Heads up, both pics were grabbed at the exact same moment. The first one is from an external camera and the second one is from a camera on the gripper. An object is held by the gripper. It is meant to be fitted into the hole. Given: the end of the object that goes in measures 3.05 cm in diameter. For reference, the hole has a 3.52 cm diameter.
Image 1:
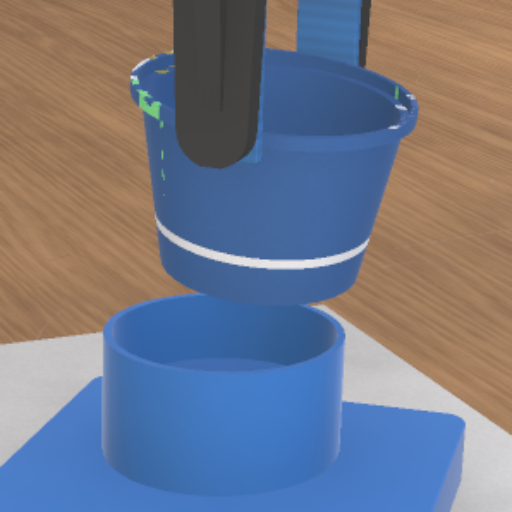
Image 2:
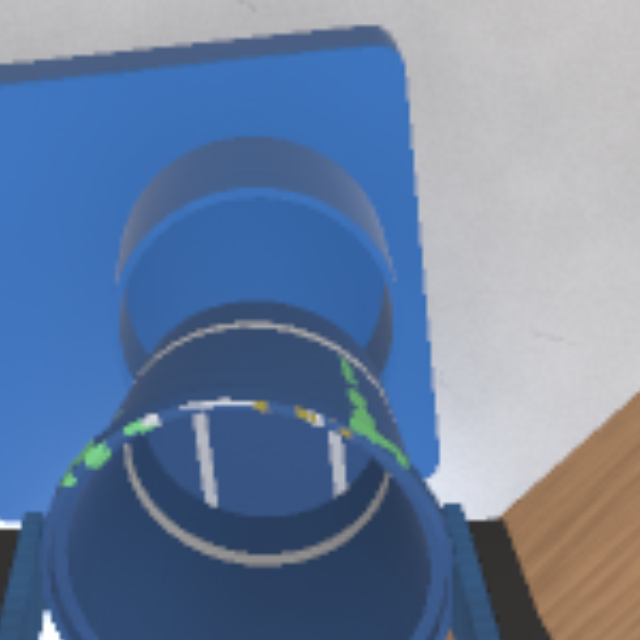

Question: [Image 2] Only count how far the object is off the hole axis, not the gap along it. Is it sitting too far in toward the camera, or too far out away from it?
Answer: Too far out away from it
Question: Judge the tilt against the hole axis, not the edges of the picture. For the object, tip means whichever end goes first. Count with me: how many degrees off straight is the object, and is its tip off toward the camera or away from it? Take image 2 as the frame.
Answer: 5 degrees, toward the camera.
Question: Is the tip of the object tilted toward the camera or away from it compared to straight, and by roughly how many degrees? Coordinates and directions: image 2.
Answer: Toward the camera, 5°
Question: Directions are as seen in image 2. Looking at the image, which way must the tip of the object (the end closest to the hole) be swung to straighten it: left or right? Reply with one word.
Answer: left
